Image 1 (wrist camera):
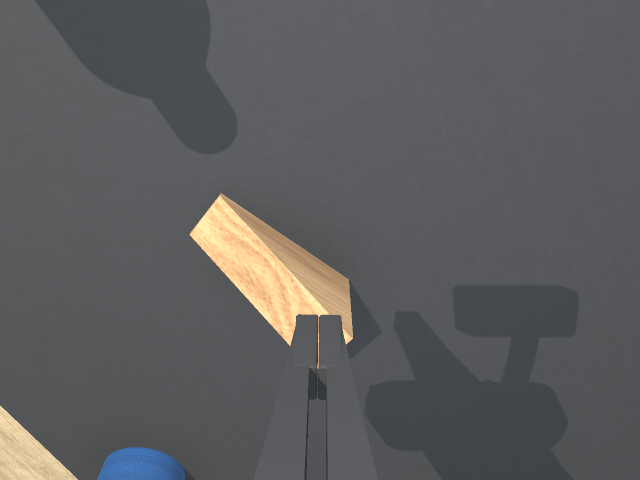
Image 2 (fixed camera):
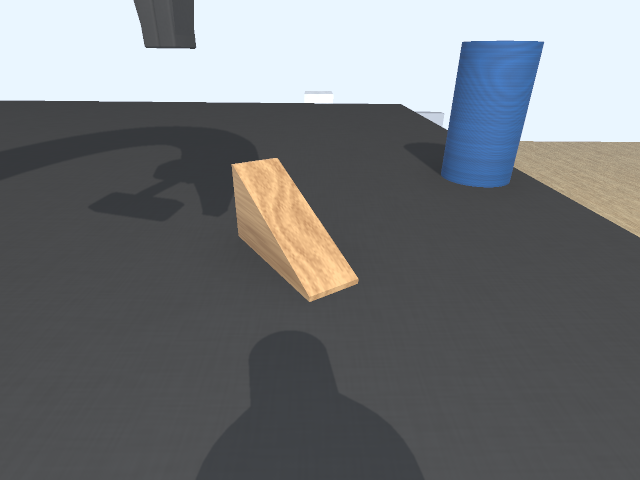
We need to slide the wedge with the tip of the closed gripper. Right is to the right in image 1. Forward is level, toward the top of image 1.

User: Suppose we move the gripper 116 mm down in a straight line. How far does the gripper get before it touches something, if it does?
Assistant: About 109 mm
